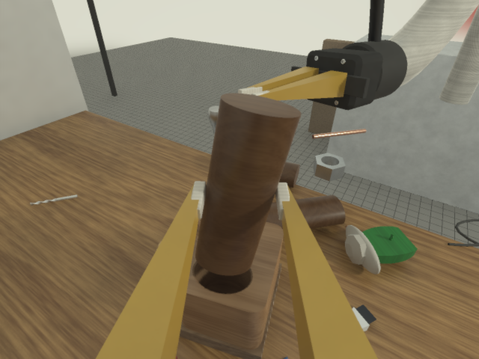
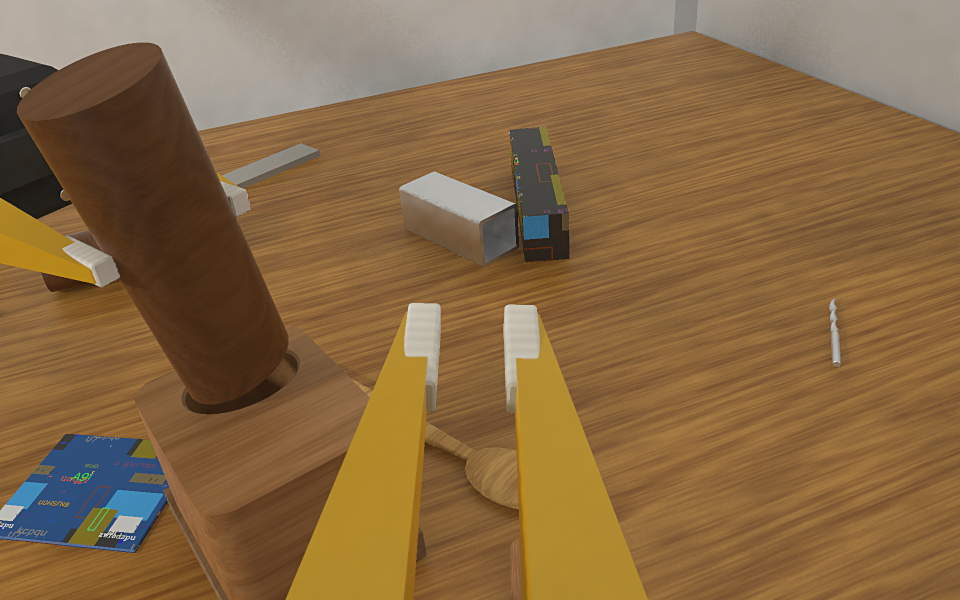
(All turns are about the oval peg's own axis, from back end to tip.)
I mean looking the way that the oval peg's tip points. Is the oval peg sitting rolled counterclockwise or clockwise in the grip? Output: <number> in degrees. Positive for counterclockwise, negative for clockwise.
0

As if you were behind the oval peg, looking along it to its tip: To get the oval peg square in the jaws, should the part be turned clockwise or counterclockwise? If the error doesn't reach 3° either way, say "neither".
neither
